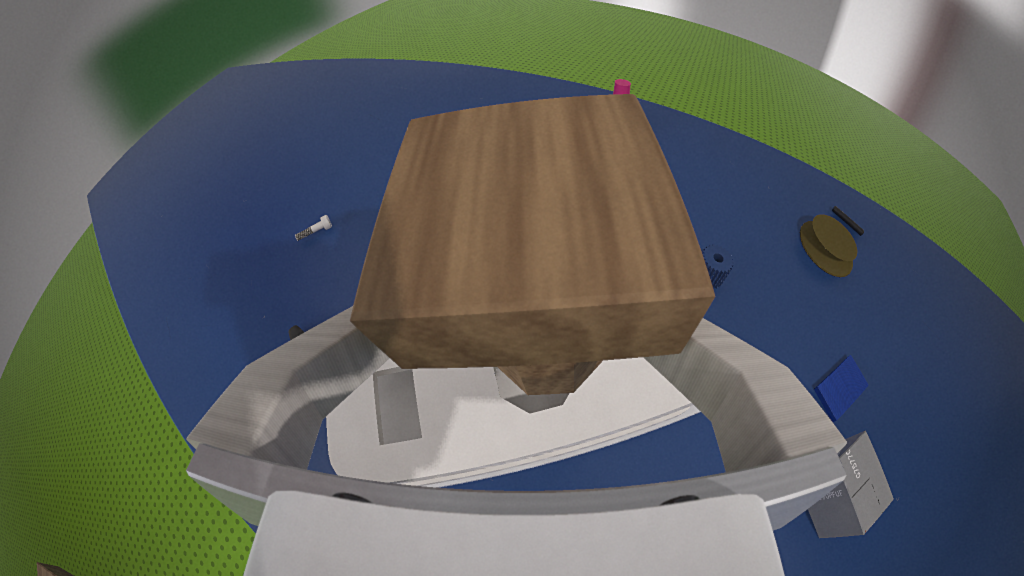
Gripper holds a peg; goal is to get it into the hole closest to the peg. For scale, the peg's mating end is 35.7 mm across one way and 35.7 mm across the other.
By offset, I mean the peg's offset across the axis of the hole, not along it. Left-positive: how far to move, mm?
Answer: 4.7 mm
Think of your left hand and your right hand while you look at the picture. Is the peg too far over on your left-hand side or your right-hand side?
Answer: It's too far over on the right-hand side.
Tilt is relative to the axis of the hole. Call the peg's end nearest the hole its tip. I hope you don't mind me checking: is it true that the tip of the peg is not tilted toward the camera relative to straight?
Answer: Yes
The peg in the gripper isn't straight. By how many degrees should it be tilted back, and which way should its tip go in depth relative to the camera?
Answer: 2°, tip toward the camera
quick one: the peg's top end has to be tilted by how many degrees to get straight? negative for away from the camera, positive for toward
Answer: -2°
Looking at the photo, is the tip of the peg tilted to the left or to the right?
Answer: To the right.
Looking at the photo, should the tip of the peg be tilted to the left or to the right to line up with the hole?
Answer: To the left.
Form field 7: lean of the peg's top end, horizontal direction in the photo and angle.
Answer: Left, 5°
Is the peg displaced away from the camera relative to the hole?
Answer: No
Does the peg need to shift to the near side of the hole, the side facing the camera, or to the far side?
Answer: far
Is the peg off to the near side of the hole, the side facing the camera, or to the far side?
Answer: near
